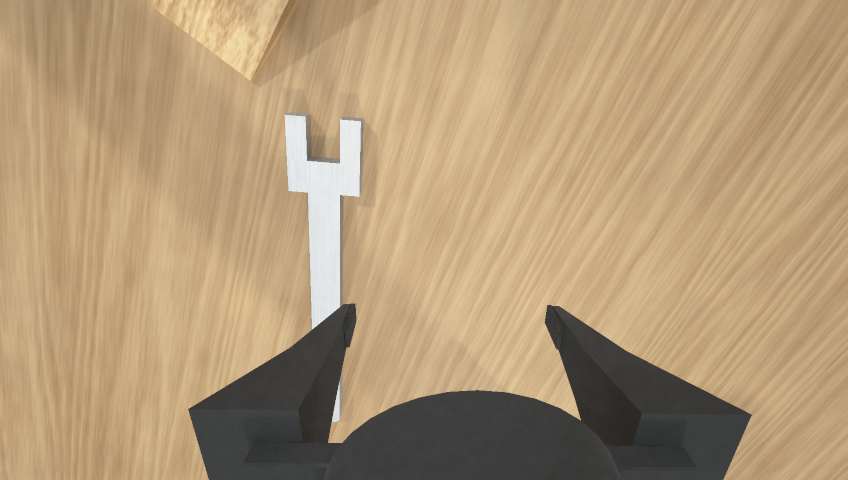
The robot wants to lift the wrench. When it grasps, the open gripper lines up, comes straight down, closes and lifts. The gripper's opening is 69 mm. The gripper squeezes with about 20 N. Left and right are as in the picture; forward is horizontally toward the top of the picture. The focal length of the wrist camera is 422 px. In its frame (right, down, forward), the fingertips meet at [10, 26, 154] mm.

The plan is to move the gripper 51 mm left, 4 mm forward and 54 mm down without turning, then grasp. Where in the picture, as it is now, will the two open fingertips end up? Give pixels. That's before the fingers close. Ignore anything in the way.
[265, 241] and [410, 243]

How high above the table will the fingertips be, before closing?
4 mm

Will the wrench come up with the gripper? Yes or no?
Yes

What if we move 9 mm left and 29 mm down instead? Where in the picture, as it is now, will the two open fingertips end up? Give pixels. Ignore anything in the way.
[344, 273] and [506, 275]

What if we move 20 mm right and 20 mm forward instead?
[411, 263] and [611, 265]
